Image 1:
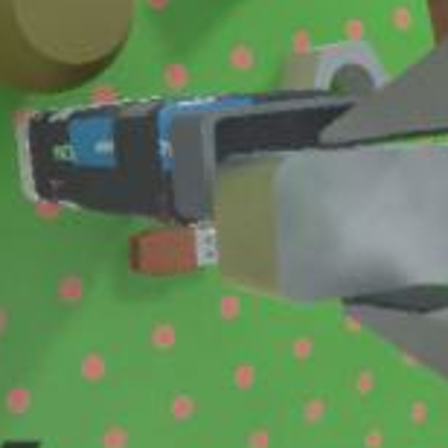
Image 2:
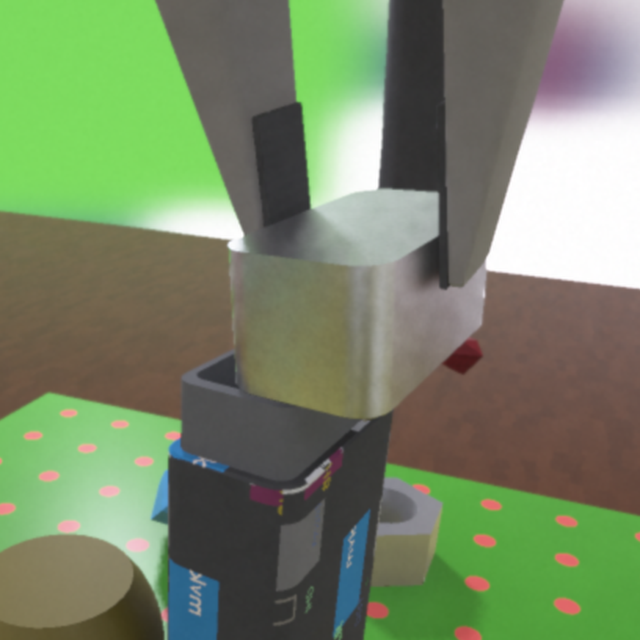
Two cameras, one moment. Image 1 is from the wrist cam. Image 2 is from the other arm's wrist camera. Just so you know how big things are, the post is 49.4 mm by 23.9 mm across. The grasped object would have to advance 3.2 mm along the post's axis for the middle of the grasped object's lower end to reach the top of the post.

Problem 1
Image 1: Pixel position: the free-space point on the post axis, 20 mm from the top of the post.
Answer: x=355, y=158

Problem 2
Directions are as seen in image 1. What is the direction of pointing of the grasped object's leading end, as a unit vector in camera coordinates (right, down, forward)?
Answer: [-0.43, -0.08, 0.90]

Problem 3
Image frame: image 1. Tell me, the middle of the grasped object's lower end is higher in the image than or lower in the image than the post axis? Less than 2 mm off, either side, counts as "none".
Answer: Lower

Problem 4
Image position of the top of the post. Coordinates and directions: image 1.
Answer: x=295, y=155

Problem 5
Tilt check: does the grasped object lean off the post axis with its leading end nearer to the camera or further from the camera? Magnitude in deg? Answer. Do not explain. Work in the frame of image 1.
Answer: Further, 6 deg

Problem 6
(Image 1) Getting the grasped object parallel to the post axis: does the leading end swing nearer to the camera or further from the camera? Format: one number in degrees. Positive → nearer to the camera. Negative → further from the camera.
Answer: +6

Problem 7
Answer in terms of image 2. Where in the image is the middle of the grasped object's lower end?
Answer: x=367, y=350

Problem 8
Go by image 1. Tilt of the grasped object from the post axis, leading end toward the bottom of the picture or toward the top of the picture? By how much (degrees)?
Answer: Down, 2 deg

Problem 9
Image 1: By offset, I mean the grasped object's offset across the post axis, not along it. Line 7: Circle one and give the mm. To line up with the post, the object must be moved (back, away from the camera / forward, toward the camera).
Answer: Forward, toward the camera, 5.9 mm

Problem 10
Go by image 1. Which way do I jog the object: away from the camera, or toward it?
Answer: toward

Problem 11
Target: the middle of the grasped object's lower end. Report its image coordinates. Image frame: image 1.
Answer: x=319, y=213

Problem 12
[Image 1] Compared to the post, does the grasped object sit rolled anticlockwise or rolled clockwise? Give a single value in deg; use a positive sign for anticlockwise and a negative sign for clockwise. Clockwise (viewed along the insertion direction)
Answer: -4

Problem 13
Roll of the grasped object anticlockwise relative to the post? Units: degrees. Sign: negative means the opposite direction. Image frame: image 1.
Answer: -4

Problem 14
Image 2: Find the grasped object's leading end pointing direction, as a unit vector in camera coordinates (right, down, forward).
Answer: [0.05, 0.90, 0.43]

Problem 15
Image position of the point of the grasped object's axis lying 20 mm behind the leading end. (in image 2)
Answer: x=370, y=247

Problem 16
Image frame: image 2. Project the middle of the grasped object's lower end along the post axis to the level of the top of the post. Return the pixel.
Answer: x=366, y=366

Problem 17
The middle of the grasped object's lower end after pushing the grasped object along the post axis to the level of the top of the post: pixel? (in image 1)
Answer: x=310, y=212

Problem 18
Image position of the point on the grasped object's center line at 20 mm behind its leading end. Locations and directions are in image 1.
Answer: x=374, y=218

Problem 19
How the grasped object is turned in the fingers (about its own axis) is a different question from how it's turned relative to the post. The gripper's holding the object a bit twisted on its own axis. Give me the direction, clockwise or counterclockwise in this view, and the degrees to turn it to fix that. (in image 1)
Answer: Counterclockwise, 4°

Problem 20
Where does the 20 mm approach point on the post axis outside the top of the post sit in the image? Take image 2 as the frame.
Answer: x=303, y=255

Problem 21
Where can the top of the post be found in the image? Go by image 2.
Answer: x=295, y=356

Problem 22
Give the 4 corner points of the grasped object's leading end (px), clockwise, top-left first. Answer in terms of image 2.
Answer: x=222, y=388, x=362, y=298, x=489, y=318, x=376, y=426
